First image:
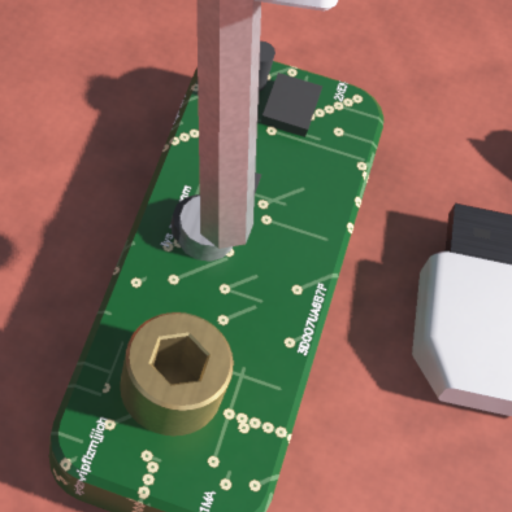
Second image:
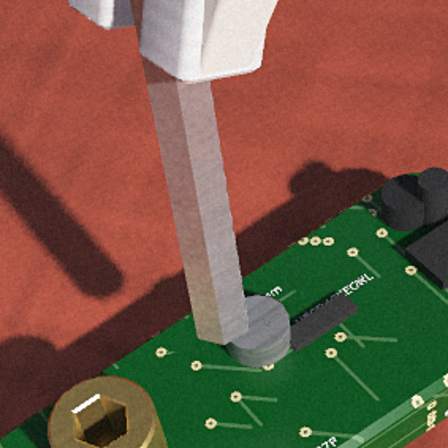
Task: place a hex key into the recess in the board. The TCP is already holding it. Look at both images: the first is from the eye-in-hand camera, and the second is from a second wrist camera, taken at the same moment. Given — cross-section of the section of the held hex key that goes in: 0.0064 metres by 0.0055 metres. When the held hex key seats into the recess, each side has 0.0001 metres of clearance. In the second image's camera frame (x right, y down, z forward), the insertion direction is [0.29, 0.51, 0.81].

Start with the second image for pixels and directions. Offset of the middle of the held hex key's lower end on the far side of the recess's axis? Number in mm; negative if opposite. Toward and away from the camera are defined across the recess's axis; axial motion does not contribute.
5.4

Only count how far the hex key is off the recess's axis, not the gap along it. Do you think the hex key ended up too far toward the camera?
No

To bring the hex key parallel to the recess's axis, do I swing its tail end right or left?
Left

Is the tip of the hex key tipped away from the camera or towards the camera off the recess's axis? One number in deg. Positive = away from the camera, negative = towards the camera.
-13

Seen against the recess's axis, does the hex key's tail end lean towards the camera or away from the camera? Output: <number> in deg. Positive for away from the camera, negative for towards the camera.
13
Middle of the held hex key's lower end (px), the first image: [226, 231]
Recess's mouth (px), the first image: [179, 358]
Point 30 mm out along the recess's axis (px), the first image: [220, 224]
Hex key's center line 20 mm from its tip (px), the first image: [228, 107]
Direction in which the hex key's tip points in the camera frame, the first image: [0.11, 0.61, 0.79]
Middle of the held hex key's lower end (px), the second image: [222, 327]
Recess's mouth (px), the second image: [100, 421]
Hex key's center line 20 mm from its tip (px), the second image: [196, 182]
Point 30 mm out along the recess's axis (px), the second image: [33, 262]
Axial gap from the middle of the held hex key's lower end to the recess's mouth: 2.5 mm
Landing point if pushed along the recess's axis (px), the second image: [225, 339]
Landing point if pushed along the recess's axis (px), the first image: [223, 241]

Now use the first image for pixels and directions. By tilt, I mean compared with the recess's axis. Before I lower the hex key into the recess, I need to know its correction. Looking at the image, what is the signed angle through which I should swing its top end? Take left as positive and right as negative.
-11°

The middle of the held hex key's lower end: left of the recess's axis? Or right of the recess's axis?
Right
